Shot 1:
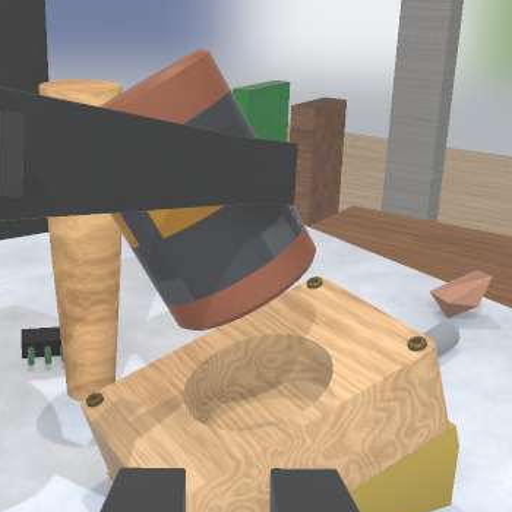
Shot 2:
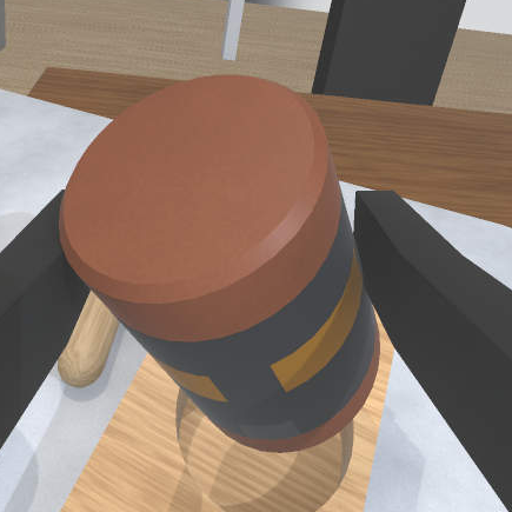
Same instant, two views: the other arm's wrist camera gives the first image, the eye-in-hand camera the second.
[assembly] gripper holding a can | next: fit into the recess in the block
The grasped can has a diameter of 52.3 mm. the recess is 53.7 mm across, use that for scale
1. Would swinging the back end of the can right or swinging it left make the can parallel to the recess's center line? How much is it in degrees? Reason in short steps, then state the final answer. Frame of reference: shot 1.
Leading end at (248, 288)
50 mm back along its center line: (172, 157)
If it were straight, that would be at (208, 151)
The difference has a component of 36.9 px left
At about 3.23 px/mm, that's 36.9 / 3.23 = 11.4 mm
Its back end leans asin(11.4 / 50) = 13° that way, so its leading end points right
So: right, 13°
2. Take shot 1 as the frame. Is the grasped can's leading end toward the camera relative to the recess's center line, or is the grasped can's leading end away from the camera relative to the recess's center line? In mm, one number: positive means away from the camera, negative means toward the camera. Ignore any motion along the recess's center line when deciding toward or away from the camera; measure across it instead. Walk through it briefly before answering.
Shot 1: leading end at (248, 288), recess at (257, 379)
Shot 2: leading end at (280, 340), recess at (263, 411)
Let g be the gap along the axis, d the offset away from shot 1's camera, and s the offset to the right in shot 1
s ≈ 5.8 mm
In shot 1 it looks 29.3 mm out along the axis: 0.81 g + 0.58 d - 0.01 s = 29.3
In shot 2 it looks 1.5 mm across the axis (right is positive): -0.84 d + 0.54 s = 1.5
Solving: g = 34.9 mm, d = 1.9 mm
So: 1.9
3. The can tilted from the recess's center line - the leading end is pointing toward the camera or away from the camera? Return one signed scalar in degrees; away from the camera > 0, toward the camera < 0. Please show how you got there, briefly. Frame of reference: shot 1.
If it were straight, the can would be seen about 60° from end-on
It's seen about 74° from end-on
Its back end leans 74 - 60 = 14° away from the camera, so its leading end points toward the camera
So: -14
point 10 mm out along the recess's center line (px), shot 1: (250, 356)
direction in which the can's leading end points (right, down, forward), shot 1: [0.49, 0.83, 0.26]
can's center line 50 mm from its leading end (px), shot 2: (224, 235)
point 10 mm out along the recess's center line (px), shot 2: (265, 398)
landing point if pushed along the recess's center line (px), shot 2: (271, 392)
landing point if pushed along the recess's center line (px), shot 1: (272, 371)
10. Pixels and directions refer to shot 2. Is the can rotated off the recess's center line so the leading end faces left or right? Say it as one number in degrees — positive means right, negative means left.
18
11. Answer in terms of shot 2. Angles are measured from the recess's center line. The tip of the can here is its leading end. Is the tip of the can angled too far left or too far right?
Too far right
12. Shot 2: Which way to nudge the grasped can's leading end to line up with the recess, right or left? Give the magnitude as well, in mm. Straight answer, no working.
left, 1.4 mm
